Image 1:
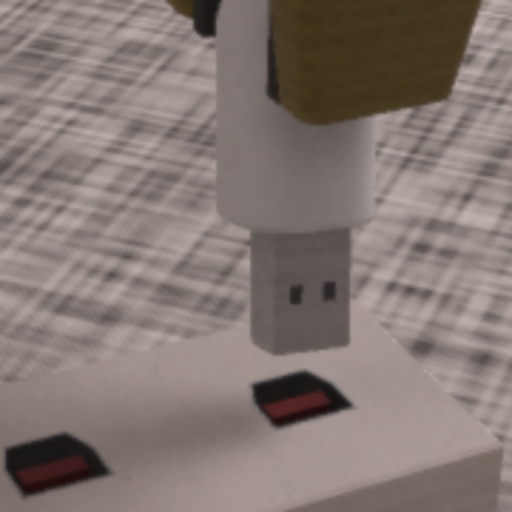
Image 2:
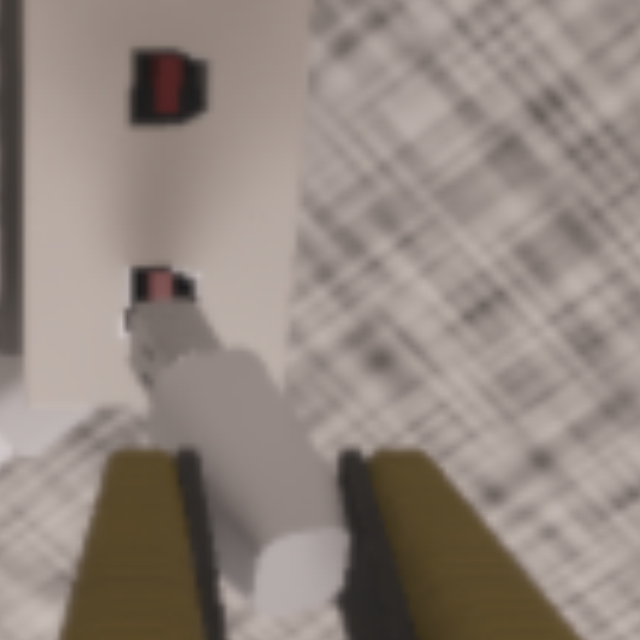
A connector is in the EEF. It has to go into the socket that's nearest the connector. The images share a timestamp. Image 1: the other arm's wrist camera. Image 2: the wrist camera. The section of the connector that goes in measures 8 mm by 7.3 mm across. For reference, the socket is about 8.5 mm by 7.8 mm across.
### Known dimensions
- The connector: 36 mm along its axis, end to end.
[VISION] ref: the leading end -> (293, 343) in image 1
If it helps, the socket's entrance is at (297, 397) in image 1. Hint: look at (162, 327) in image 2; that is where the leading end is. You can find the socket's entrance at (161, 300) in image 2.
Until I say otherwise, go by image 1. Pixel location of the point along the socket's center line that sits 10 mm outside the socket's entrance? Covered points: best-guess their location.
(300, 310)
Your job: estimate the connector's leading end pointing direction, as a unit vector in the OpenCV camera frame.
[-0.01, 0.96, 0.29]
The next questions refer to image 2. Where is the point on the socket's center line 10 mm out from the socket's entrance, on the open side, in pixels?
(168, 350)
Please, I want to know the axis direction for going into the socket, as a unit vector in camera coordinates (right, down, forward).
[0.00, -0.45, 0.89]
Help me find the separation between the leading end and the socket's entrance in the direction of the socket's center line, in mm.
6.8 mm
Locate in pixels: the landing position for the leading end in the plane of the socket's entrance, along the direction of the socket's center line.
(157, 293)
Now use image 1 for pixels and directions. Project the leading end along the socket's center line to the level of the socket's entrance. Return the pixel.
(291, 402)
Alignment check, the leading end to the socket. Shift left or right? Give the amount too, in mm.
Right, 0.5 mm
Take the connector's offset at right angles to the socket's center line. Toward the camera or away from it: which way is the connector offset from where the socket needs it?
Toward
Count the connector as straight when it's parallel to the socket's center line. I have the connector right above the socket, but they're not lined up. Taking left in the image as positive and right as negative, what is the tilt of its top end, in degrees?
2°
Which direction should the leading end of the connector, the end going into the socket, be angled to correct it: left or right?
left
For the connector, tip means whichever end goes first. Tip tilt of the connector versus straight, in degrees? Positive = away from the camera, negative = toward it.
-17°
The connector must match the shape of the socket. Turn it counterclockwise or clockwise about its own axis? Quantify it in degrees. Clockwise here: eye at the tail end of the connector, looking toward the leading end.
0°
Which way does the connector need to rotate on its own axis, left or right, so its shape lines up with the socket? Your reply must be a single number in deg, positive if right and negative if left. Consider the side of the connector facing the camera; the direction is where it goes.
0
